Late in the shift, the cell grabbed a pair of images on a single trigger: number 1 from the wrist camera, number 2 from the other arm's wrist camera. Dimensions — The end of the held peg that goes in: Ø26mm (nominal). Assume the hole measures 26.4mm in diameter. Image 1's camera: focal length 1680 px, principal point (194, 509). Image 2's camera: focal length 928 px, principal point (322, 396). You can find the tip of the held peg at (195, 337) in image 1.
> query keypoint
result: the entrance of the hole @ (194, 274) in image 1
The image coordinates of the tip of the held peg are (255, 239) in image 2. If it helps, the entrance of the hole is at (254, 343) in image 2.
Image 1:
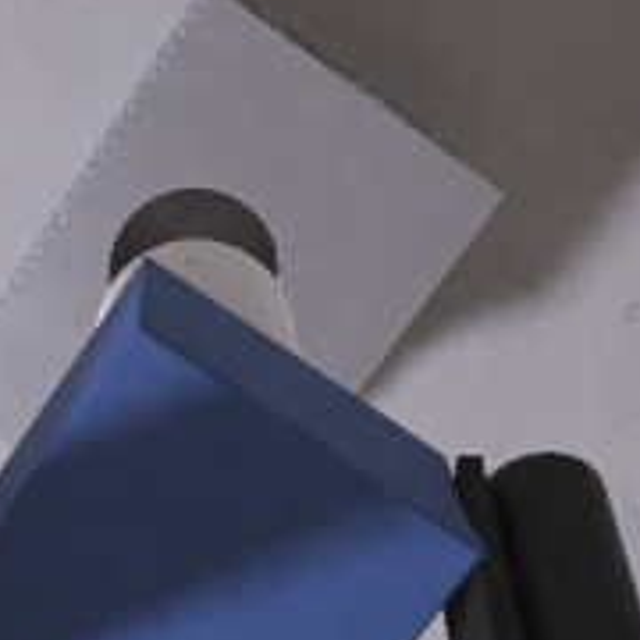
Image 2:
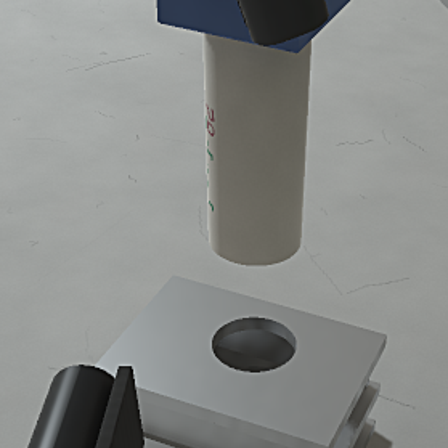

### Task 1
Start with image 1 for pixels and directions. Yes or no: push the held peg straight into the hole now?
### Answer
Yes. It's lined up and straight, so push it straight in.
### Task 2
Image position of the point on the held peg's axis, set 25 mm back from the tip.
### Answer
(195, 389)
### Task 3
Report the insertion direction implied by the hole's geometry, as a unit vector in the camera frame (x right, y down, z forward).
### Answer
[0.00, -0.35, 0.94]
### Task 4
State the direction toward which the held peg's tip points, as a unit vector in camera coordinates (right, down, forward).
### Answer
[0.00, -0.34, 0.94]
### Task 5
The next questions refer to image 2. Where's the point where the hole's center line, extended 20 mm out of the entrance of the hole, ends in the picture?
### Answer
(254, 292)
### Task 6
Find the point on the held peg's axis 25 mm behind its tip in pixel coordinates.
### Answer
(256, 158)
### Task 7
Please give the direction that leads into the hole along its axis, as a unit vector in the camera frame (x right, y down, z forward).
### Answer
[-0.05, 0.73, 0.69]
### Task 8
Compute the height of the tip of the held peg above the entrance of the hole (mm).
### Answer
38.7
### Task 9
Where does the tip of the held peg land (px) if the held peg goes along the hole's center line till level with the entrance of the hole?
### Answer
(254, 344)
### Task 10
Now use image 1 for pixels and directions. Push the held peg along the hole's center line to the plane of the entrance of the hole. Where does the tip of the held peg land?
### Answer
(195, 273)
